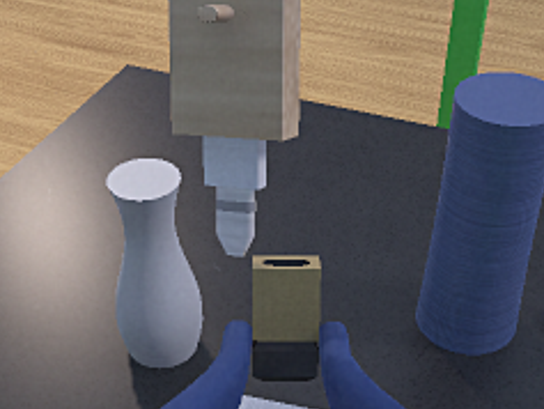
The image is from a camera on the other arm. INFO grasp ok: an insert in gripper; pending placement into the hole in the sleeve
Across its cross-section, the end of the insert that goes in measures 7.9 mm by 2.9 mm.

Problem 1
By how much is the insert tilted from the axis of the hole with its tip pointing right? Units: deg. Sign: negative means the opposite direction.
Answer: 0
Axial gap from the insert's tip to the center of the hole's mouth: 1 mm
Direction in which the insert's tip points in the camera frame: [0.00, 0.95, 0.32]
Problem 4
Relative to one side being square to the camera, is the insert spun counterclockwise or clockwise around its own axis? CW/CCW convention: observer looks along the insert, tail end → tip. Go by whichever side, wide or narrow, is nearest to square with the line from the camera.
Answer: Clockwise
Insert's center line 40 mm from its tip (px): (234, 37)
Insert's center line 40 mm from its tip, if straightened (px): (233, 37)
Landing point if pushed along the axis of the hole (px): (235, 258)
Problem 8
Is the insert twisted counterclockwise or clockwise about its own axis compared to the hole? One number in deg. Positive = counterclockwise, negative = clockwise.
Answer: -23
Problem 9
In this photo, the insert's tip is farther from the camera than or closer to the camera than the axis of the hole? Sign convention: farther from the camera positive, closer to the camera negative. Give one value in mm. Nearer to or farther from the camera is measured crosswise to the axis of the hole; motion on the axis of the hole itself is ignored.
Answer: 2
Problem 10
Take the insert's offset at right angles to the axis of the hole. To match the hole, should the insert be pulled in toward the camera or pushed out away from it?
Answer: Pulled in
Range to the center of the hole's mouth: 17.0 cm
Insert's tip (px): (235, 254)
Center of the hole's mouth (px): (286, 262)
